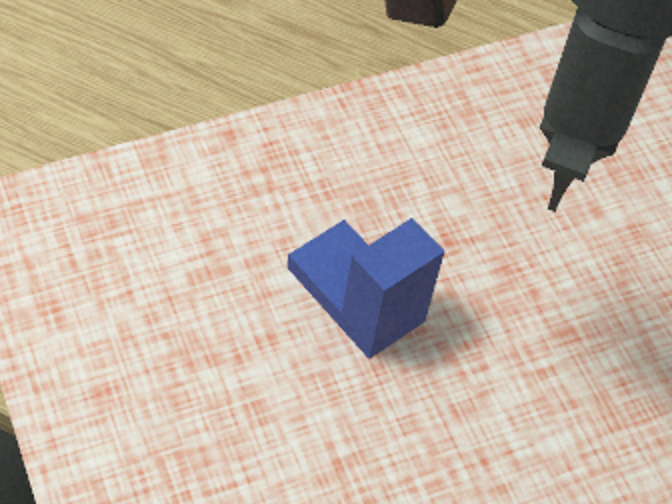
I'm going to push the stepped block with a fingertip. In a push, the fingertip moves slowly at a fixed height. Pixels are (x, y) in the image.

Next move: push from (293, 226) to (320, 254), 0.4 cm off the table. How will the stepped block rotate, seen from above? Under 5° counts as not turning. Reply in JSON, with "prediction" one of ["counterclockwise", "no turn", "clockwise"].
{"prediction": "no turn"}
